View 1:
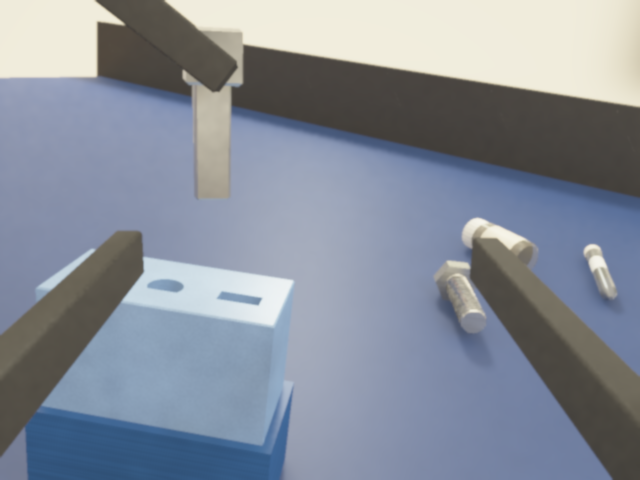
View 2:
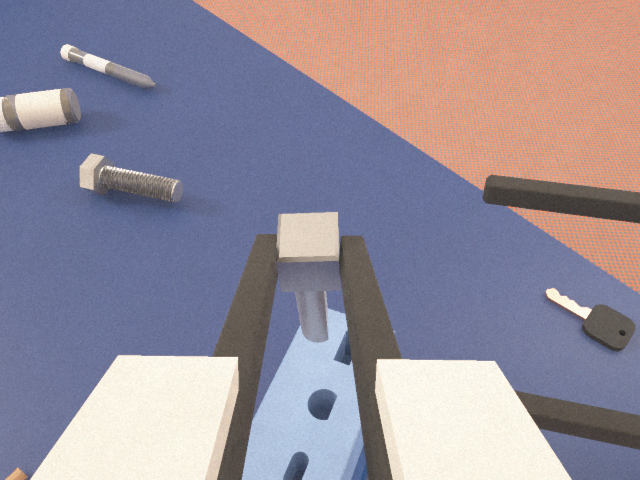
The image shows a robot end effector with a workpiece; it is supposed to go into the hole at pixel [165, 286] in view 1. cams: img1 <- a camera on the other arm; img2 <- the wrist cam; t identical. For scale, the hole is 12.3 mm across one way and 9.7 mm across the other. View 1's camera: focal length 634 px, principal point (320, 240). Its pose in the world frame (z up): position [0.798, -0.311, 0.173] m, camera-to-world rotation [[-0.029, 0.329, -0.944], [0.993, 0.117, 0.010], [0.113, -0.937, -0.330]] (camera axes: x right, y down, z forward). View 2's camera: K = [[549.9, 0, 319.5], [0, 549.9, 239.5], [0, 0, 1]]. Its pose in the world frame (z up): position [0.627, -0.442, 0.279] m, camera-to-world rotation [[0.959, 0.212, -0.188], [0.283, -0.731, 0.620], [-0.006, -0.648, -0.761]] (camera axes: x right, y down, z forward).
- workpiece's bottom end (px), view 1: (212, 197)
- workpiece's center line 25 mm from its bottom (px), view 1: (212, 121)
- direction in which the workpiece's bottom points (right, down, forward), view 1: [-0.05, 0.95, 0.30]
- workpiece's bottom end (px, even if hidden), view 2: (318, 328)
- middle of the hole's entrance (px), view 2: (323, 404)
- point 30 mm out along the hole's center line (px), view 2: (323, 366)
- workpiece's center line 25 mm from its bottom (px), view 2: (314, 289)
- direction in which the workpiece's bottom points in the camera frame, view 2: [0.05, 0.60, 0.80]
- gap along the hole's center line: 31.2 mm
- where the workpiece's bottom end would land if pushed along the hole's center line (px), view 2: (319, 369)
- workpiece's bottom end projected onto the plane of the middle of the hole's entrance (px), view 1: (207, 284)
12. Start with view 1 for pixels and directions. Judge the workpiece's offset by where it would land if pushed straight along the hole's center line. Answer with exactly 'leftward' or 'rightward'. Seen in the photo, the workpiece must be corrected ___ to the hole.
leftward
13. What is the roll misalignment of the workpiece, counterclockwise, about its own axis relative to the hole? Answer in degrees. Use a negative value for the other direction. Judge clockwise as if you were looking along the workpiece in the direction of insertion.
22
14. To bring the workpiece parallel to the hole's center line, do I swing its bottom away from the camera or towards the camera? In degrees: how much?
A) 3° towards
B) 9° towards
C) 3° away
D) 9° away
C
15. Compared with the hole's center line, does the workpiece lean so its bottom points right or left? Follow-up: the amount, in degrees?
3° right
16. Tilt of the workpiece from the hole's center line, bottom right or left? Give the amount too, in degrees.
3° right
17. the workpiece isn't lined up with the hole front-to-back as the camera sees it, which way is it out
back, away from the camera
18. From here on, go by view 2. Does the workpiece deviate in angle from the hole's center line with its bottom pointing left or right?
right
